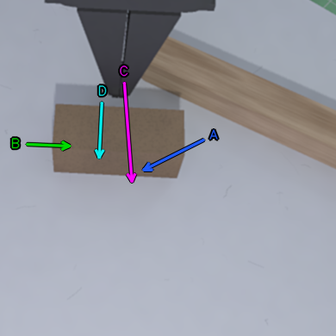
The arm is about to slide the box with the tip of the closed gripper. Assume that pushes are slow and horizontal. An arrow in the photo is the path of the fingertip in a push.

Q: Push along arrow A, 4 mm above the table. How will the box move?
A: It slides, and turns clockwise by about 10° (seen from above).
